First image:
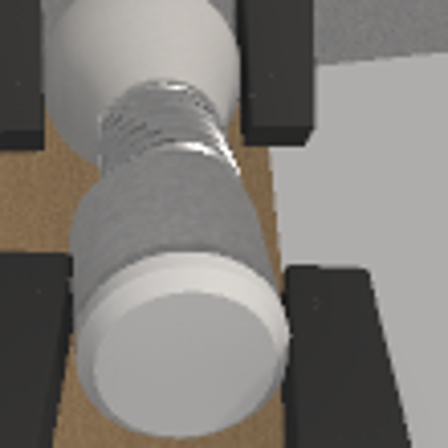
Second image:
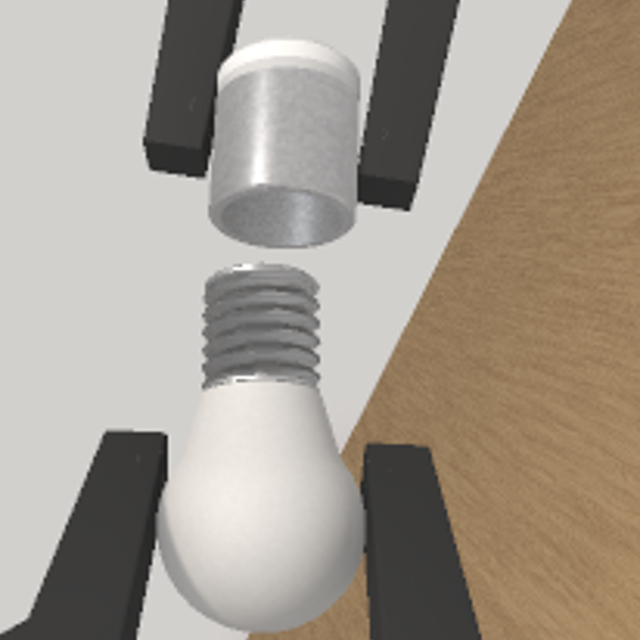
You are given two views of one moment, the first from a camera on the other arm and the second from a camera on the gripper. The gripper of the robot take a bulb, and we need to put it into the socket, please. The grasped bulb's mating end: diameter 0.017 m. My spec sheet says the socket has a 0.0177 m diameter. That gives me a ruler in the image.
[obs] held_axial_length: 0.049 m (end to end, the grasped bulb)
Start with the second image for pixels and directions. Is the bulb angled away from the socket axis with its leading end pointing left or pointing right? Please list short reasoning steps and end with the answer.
Leading end at [261, 284]
30 mm back along its center line: [260, 489]
If it were straight, that would be at [249, 489]
The difference has a component of 11.0 px right
At about 7.3 px/mm, that's 11.0 / 7.3 = 1.5 mm
Its tail end leans asin(1.5 / 30) = 3° that way, so its leading end points left
Final answer: left

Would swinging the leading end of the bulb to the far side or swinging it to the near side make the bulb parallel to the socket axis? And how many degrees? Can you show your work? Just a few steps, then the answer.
If it were straight, the bulb would be seen about 68° from end-on
It's seen about 68° from end-on
Its tail end leans 68 - 68 = 0°
Final answer: 0 deg

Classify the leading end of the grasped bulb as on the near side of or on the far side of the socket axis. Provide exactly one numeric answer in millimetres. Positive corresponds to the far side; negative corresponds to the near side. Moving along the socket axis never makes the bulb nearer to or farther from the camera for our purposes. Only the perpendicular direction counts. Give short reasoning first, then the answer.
The second image: leading end at [261, 284], socket at [281, 220]
The first image: leading end at [177, 205], socket at [164, 236]
Let g be the gap along the axis, d the offset away from the second image's camera, and s the offset to the right in the second image
s ≈ -2.5 mm
In the second image it looks 9.2 mm out along the axis: 0.9 g + 0.43 d = 9.2
In the first image it looks 3.4 mm out along the axis: 0.54 g - 0.83 d + 0.13 s = 3.4
Solving: g = 9.4 mm, d = 1.6 mm
Final answer: 1.6
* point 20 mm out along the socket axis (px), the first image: [150, 151]
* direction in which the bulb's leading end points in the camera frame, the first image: [0.11, 0.54, -0.83]
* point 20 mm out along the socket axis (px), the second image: [275, 351]
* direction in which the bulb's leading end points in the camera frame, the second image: [0.01, -0.97, 0.24]
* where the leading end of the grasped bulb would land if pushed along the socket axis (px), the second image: [264, 224]
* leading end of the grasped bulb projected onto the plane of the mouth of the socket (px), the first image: [185, 247]

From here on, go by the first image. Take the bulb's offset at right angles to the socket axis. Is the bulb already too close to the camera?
No

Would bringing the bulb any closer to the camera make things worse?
No

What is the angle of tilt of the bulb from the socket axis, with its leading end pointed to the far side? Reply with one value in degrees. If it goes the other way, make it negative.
1

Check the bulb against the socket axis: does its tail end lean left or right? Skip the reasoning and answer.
left

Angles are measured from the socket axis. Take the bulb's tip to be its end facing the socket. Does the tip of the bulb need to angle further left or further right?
Further left
